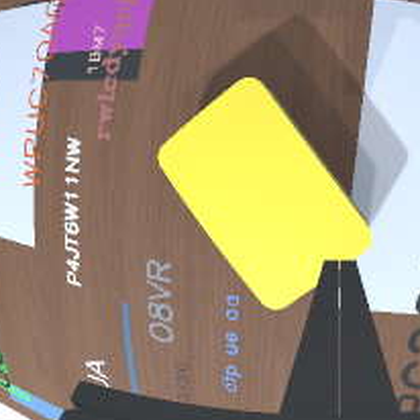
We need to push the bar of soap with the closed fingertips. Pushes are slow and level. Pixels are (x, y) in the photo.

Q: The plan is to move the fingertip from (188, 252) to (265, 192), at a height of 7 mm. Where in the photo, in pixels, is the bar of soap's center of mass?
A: (265, 193)

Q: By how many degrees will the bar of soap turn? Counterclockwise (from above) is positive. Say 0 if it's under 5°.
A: 0
